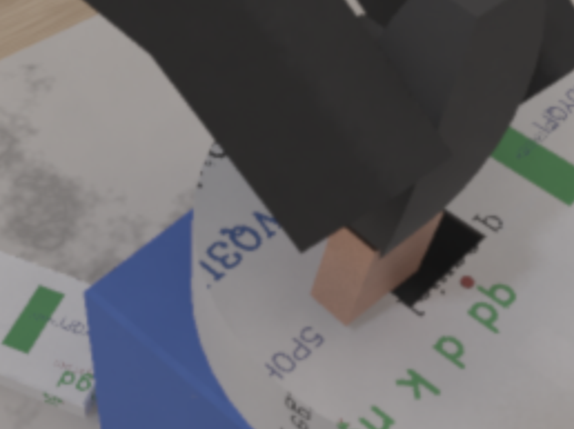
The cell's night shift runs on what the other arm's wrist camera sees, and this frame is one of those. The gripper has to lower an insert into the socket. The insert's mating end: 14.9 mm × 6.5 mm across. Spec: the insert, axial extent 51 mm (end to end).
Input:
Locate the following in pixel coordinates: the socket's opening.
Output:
(423, 252)
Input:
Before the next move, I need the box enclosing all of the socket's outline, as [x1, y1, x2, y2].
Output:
[361, 204, 482, 304]
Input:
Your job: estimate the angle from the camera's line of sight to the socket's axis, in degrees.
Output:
40°
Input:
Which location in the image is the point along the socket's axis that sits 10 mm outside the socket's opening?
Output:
(437, 206)
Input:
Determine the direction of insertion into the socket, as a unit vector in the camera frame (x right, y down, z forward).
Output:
[-0.02, 0.61, 0.79]
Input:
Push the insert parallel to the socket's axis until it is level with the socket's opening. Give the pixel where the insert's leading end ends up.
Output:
(361, 292)
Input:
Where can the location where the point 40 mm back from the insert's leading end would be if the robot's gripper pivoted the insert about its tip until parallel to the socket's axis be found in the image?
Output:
(417, 61)
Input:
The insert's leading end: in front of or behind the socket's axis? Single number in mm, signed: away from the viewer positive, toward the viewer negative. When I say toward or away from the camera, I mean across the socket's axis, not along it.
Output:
-9.8
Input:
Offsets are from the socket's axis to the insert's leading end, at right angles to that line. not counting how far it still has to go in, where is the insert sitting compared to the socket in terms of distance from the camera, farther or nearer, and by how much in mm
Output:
nearer, 9.8 mm
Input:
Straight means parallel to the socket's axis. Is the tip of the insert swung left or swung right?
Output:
It's swung left.
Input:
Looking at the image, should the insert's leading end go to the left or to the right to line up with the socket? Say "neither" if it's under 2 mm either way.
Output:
right
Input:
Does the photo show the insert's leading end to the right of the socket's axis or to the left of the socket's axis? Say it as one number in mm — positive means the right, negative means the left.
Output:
-6.7
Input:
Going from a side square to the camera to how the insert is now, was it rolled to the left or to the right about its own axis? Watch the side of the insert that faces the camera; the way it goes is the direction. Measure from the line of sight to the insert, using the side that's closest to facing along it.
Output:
left
